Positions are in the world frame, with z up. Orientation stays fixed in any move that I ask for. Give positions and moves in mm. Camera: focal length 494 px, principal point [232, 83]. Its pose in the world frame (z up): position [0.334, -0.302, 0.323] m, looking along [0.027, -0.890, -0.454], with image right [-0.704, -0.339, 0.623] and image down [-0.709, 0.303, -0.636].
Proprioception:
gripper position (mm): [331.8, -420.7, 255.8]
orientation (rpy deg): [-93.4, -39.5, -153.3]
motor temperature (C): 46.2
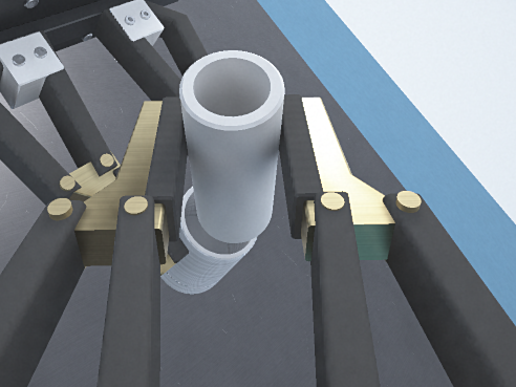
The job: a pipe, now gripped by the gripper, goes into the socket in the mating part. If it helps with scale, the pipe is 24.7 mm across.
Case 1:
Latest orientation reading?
[-93.4, -39.5, -153.3]
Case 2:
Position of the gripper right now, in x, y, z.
[331.8, -420.7, 255.8]
